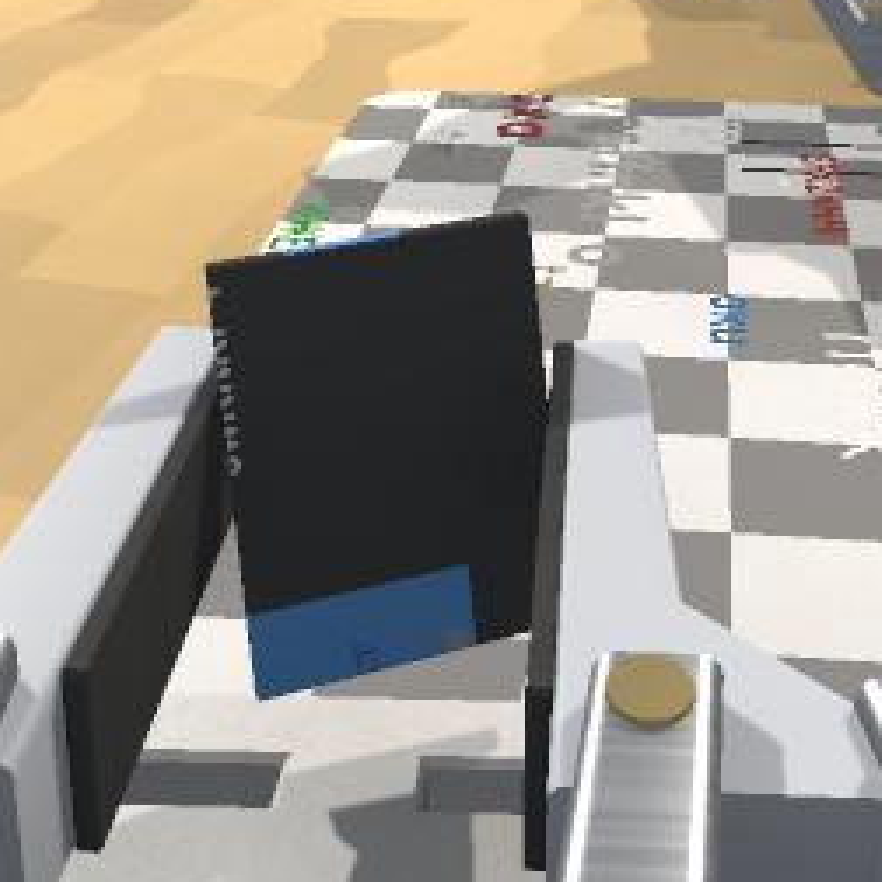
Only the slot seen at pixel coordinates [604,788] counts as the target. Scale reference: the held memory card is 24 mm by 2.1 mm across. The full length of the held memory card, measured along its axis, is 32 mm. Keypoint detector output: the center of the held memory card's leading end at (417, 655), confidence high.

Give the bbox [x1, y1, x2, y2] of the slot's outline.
[420, 761, 788, 815]
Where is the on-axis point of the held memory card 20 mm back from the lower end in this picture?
(388, 395)
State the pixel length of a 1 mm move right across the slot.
13.8
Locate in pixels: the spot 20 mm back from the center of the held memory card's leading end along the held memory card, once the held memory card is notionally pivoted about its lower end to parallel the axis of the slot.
(412, 416)
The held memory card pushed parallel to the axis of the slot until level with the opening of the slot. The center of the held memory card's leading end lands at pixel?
(418, 725)
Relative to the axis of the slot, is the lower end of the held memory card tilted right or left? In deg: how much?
6 degrees right
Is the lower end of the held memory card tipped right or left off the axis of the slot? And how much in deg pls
6 degrees right
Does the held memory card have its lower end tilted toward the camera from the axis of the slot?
Yes
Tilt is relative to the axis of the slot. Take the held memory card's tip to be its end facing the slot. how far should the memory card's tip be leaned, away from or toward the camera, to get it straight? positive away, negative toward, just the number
+11°
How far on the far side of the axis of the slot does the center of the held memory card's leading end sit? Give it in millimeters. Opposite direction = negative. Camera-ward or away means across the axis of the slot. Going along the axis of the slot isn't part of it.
6.8
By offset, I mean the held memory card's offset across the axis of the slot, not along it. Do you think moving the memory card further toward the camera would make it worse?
No
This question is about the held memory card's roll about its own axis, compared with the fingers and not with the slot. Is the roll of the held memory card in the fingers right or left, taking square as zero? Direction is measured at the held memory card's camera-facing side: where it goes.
Right
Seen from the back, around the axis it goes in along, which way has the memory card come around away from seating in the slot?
Counterclockwise
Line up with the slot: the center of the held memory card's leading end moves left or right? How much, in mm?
13.7 mm right
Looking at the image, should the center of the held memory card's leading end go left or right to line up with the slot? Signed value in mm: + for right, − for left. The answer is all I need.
13.7
